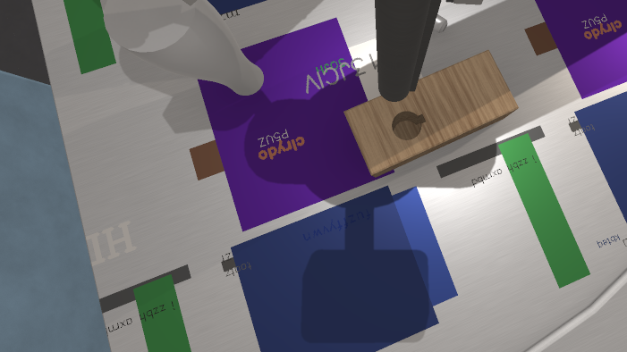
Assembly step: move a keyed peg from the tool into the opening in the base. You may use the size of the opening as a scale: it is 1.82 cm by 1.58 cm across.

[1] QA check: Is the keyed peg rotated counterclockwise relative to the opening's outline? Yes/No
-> No
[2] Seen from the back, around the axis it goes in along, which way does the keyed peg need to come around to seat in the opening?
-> Counterclockwise
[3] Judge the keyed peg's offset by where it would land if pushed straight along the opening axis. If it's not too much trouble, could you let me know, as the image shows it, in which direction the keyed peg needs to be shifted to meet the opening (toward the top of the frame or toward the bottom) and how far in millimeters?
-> Toward the bottom of the frame, 14.2 mm
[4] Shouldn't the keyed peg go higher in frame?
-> No
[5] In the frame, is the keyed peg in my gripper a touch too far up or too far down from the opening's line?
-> up
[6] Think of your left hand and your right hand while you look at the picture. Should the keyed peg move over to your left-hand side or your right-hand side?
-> It should move over to the right-hand side.
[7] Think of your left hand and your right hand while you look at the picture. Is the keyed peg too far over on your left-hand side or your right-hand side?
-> It's too far over on the left-hand side.
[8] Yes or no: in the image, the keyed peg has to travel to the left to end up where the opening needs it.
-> No
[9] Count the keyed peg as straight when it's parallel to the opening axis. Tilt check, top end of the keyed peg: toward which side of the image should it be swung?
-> Left
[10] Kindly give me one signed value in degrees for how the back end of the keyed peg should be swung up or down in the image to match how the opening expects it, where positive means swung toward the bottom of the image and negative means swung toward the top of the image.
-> +2°
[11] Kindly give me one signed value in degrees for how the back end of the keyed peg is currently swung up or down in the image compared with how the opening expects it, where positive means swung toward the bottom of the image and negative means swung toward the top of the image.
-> -2°
